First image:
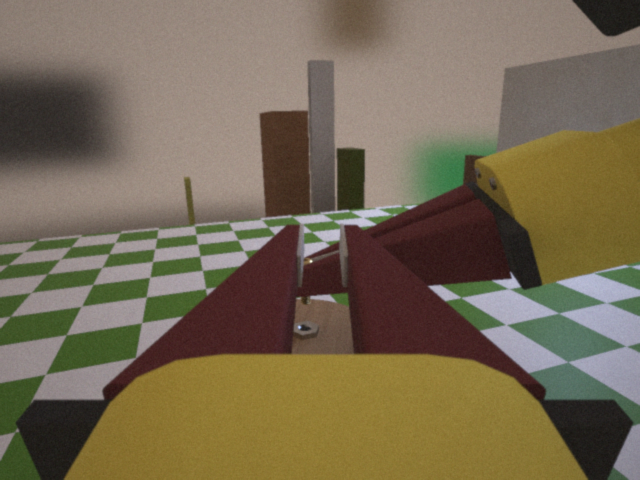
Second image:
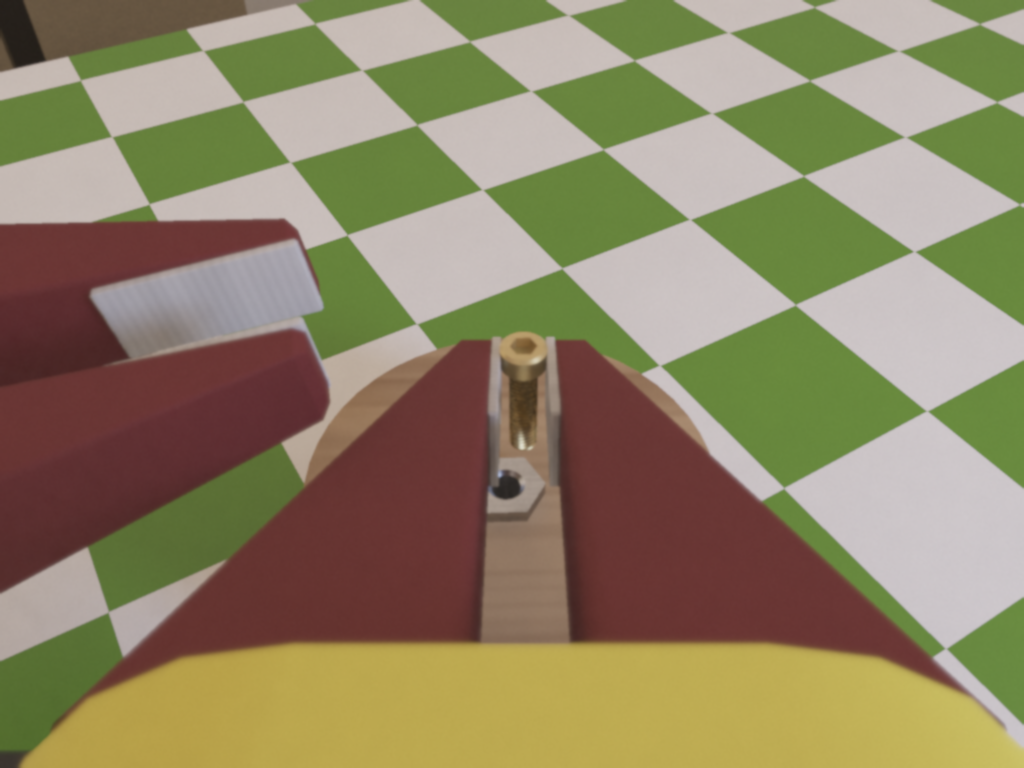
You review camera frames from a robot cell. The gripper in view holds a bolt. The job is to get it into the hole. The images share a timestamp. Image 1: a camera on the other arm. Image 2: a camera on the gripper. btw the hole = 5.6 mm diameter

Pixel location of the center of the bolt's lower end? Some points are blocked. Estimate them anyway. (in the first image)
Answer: (305, 303)
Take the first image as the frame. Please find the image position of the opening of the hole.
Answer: (305, 327)
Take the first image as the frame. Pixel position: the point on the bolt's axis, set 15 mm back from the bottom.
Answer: (304, 275)
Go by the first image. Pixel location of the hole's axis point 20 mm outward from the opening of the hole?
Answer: (304, 291)
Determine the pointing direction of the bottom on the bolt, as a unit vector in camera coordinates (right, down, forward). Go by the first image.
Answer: [0.02, 0.96, 0.28]
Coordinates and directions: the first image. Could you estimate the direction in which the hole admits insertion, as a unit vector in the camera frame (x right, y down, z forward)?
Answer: [0.02, 0.96, 0.28]
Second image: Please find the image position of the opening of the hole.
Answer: (505, 484)
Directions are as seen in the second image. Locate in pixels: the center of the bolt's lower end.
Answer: (523, 440)
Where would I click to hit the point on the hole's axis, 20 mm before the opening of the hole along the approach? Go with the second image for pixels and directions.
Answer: (504, 411)
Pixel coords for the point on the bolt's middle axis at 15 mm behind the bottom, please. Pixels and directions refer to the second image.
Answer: (523, 381)
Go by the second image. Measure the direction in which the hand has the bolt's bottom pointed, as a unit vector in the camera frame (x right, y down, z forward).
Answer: [0.00, 0.71, 0.71]
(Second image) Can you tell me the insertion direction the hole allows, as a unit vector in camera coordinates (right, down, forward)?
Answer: [0.00, 0.71, 0.71]
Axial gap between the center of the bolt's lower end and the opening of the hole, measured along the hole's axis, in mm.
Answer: 12.1 mm
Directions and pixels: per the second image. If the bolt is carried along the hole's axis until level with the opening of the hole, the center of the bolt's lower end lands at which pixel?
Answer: (522, 483)
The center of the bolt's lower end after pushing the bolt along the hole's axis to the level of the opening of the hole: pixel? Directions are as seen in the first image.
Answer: (306, 324)
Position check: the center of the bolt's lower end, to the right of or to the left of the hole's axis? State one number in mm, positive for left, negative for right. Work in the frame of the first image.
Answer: -0.6
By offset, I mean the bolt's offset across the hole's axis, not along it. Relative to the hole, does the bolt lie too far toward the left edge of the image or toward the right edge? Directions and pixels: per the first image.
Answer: It lies too far toward the right edge.
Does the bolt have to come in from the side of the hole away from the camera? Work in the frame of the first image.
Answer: Yes
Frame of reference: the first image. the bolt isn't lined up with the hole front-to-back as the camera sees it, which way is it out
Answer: back, away from the camera
